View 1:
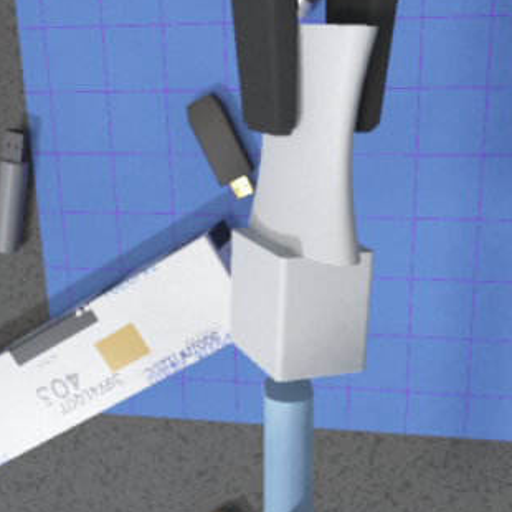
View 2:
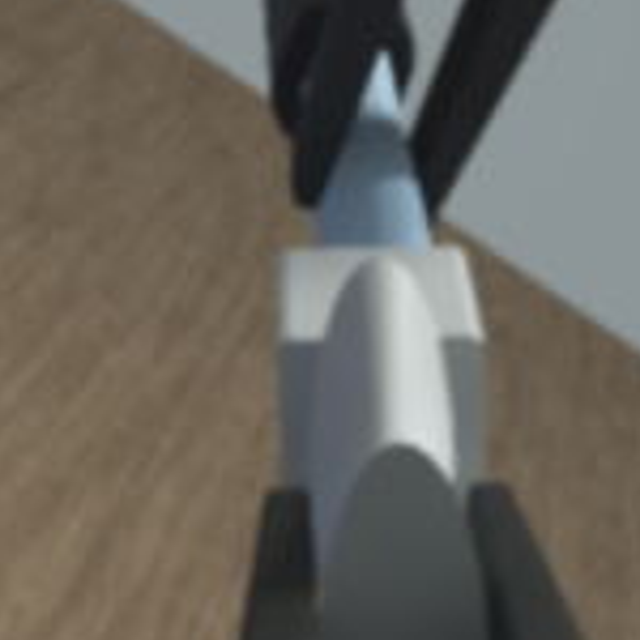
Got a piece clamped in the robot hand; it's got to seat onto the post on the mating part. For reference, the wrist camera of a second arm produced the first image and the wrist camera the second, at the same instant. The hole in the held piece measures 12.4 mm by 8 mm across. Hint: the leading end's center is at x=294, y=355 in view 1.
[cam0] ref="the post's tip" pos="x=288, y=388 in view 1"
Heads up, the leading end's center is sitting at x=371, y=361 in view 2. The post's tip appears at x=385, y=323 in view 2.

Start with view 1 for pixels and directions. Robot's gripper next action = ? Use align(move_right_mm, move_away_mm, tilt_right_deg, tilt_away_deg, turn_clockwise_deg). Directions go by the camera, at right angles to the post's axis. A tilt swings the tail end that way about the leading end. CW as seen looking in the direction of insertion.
align(-0.9, -1.5, -2, 1, 21)

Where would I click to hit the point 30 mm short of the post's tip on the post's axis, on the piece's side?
x=289, y=182

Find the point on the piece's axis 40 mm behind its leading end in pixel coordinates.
x=308, y=69

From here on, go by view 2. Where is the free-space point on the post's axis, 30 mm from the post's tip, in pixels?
x=419, y=517

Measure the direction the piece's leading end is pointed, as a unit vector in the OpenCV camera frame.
[0.01, -0.21, 0.98]

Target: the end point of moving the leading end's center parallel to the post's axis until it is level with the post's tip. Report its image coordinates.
x=367, y=335

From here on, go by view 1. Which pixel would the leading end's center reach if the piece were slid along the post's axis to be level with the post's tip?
x=294, y=384
